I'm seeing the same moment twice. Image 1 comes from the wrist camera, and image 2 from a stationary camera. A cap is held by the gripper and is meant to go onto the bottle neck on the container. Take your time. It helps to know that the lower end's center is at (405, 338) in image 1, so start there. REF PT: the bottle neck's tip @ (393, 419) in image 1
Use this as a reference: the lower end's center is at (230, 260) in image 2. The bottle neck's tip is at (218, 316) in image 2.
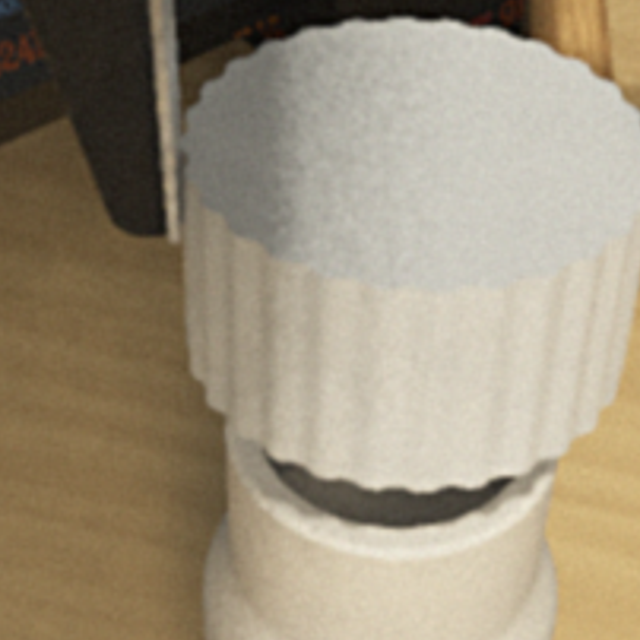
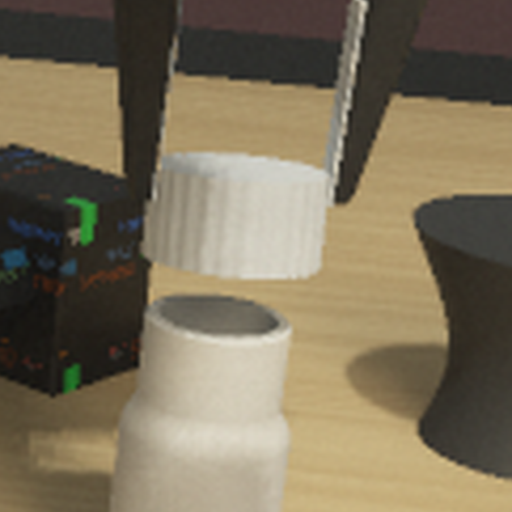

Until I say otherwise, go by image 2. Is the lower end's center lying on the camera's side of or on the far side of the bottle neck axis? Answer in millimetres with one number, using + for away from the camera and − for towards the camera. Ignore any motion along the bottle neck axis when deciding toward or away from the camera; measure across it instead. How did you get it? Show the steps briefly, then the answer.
Image 2: lower end at (230, 260), bottle neck at (218, 316)
Image 1: lower end at (405, 338), bottle neck at (393, 419)
Let g be the gap along the axis, d the offset away from image 2's camera, and s the offset to the right in image 2
s ≈ 0.9 mm
In image 2 it looks 11.0 mm out along the axis: 0.95 g + 0.32 d = 11.0
In image 1 it looks 6.4 mm out along the axis: 0.66 g + 0.73 d - 0.18 s = 6.4
Solving: g = 12.3 mm, d = -2.1 mm
Final answer: -2.1

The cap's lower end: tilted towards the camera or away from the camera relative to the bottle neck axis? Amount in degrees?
Towards, 6°

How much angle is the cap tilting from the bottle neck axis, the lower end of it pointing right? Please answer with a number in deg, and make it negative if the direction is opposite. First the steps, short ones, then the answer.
Lower end at (230, 260)
10 mm back along its center line: (235, 208)
If it were straight, that would be at (236, 210)
The difference has a component of 1.7 px left
At about 5.34 px/mm, that's 1.7 / 5.34 = 0.3 mm
Its upper end leans asin(0.3 / 10) = 2° that way, so its lower end points right
Final answer: +2
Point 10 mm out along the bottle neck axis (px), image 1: (400, 337)
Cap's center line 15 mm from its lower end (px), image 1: (417, 177)
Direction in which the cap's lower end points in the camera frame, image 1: [-0.04, 0.71, 0.71]
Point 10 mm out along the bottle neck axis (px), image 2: (224, 267)
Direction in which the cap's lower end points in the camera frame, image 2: [-0.06, 0.98, 0.18]
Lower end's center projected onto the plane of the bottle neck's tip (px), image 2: (222, 320)
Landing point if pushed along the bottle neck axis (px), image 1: (396, 440)
